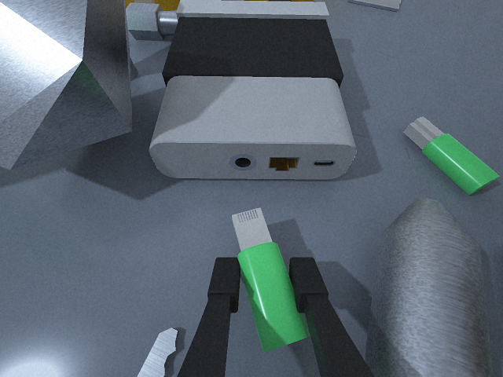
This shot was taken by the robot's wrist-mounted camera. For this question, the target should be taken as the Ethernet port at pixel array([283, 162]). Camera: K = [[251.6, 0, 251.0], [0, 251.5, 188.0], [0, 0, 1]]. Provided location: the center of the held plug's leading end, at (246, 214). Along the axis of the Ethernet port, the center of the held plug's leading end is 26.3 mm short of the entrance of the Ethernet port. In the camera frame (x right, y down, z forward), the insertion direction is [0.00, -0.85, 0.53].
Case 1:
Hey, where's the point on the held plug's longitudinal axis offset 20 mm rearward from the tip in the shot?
(261, 263)

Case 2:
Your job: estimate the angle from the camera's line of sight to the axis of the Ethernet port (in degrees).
53

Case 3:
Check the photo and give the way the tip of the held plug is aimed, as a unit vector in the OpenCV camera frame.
[-0.28, -0.82, 0.49]

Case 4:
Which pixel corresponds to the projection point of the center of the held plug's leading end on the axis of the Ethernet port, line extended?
(287, 214)

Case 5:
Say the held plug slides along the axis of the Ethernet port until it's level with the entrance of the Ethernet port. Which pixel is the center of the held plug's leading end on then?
(246, 162)

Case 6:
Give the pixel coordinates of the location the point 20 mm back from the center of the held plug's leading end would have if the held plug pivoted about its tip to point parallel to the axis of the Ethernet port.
(245, 265)

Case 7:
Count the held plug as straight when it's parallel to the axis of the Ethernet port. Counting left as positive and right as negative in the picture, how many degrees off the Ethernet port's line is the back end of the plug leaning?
-16°

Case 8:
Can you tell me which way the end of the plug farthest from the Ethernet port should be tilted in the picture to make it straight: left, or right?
Left

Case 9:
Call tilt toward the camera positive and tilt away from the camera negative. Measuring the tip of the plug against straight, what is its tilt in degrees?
+2°

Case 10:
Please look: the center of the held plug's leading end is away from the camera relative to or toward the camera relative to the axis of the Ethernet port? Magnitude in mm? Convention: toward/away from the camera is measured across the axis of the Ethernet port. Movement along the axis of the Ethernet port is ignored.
1.5 mm toward

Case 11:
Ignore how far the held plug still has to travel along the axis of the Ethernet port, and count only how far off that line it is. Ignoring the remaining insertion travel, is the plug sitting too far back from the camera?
No.
